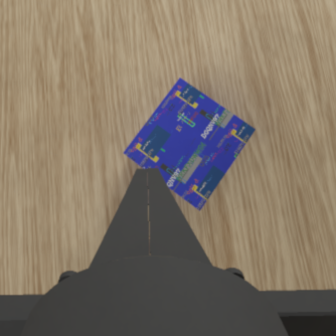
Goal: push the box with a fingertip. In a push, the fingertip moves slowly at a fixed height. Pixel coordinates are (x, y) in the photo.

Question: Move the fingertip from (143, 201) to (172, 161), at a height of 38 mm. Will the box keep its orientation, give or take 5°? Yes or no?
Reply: Yes
